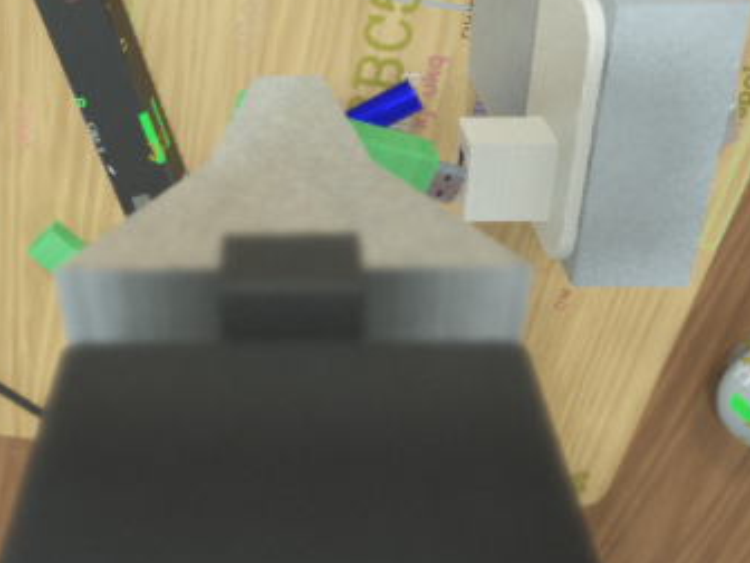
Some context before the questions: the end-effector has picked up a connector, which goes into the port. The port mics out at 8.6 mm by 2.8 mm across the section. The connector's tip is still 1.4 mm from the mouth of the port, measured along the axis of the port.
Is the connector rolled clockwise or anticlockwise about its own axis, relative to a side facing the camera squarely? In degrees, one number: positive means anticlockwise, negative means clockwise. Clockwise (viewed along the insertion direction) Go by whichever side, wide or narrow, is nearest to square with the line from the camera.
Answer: -31
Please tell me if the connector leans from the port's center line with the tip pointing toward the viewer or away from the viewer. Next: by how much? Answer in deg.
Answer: 14° away
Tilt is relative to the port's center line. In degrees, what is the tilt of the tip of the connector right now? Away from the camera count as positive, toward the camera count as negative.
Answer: +14°
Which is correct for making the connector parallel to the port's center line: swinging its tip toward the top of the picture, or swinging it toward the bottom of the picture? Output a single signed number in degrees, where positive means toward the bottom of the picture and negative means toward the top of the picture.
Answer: -14
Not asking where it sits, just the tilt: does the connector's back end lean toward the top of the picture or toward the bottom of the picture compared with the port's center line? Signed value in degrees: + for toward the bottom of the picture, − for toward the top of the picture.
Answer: -14
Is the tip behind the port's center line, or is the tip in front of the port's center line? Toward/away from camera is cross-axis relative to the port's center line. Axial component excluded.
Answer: In front
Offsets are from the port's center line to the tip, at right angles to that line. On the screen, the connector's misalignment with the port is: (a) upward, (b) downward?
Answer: (b) downward
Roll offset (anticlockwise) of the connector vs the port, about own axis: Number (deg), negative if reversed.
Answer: -4
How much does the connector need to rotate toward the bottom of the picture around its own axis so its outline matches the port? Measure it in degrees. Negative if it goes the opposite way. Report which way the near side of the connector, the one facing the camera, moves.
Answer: -4
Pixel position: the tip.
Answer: (458, 186)
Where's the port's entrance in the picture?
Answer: (460, 169)
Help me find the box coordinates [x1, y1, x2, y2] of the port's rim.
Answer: [457, 148, 463, 189]
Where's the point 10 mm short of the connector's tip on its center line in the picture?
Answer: (408, 173)
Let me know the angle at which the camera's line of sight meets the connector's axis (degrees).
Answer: 66
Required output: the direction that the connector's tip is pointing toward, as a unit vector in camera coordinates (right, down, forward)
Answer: [0.95, 0.25, 0.17]
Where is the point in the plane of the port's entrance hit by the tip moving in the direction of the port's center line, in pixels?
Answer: (466, 186)
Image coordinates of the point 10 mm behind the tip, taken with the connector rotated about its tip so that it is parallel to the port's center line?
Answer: (404, 186)
